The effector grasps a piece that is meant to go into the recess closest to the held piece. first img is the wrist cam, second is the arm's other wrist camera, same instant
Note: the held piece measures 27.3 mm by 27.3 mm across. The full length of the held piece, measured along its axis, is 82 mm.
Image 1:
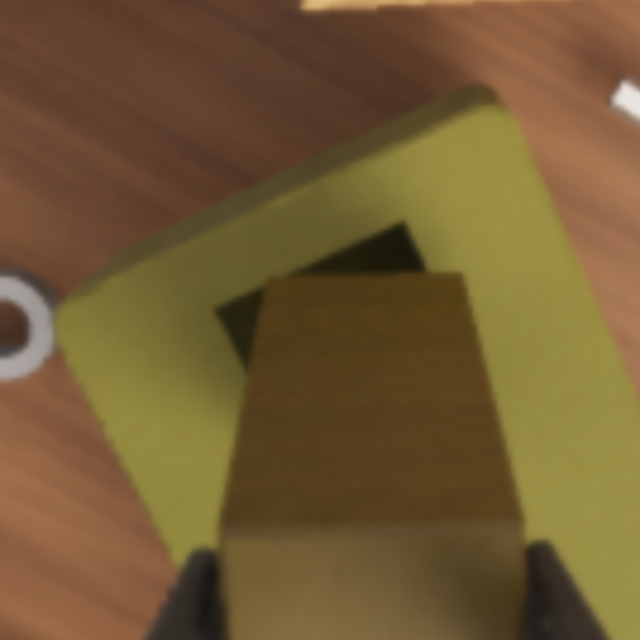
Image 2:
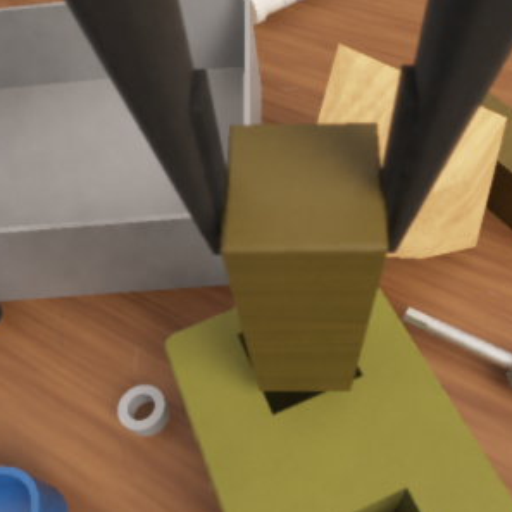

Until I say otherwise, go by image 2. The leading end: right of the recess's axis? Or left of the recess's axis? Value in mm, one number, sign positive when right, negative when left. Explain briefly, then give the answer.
Leading end at (304, 349), recess at (298, 354)
Gap along the axis ≈ 3.5 mm
Pushed straight in, it lands at (305, 354)
Its miss has a component of 6.5 px right
Scale that way ≈ 3.16 px/mm
Offset = 6.5 / 3.16 = 2.1 mm
Final answer: +2.1

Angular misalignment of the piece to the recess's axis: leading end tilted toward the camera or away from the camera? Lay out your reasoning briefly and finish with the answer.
If it were straight, the piece would be seen about 26° from end-on
It's seen about 21° from end-on
Its tail end leans 26 - 21 = 5° toward the camera, so its leading end points away from the camera
Final answer: away

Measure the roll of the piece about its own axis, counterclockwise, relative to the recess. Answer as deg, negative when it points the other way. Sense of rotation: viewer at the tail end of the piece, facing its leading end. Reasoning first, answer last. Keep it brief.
Across its leading end, its midline runs from (263, 349) to (346, 349)
Matched to the recess, that would run from (266, 365) to (341, 333)
So it's rolled about 24° clockwise
Final answer: -24

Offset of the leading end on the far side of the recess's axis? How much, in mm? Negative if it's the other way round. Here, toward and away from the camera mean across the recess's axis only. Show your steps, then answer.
Image 2: leading end at (304, 349), recess at (298, 354)
Image 1: leading end at (367, 365), recess at (353, 358)
Let g be the gap along the axis, d the offset away from image 2's camera, and s the offset to the right in image 2
s ≈ 2.1 mm
In image 2 it looks 1.2 mm out along the axis: 0.43 g + 0.9 d - 0.01 s = 1.2
In image 1 it looks 0.5 mm out along the axis: 0.25 g - 0.92 d - 0.3 s = 0.5
Solving: g = 3.4 mm, d = -0.3 mm
Final answer: -0.3

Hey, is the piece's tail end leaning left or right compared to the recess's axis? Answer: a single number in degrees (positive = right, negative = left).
+2

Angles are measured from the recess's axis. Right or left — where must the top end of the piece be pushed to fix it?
It must be pushed to the left.
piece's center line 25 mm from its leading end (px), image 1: (368, 430)
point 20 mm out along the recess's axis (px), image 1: (346, 395)
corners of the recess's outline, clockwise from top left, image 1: (213, 308), (404, 219), (492, 408), (305, 490)
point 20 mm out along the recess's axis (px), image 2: (294, 324)
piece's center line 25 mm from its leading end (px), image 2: (304, 316)
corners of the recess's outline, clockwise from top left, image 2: (237, 334), (321, 299), (363, 375), (272, 415)
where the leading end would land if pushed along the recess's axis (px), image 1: (368, 359)
